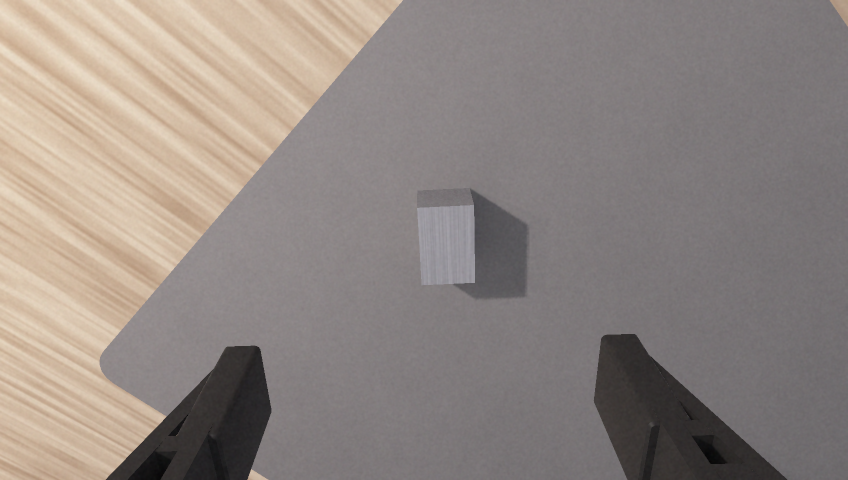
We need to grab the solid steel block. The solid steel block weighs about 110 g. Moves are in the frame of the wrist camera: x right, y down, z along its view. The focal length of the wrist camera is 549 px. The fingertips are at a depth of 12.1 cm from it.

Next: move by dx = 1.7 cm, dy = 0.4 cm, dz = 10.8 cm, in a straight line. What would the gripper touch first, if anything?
Nothing

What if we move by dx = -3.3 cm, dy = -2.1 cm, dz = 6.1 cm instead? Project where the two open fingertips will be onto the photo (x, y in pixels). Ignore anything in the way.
(220, 268) and (439, 261)

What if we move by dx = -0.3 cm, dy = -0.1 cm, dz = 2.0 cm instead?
(275, 358) and (559, 349)

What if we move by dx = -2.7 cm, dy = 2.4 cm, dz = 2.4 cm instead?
(191, 446) and (467, 438)

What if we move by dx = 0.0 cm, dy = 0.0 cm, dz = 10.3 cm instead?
(338, 315) and (517, 310)

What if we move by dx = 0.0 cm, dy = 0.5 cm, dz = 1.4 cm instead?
(282, 384) and (579, 375)
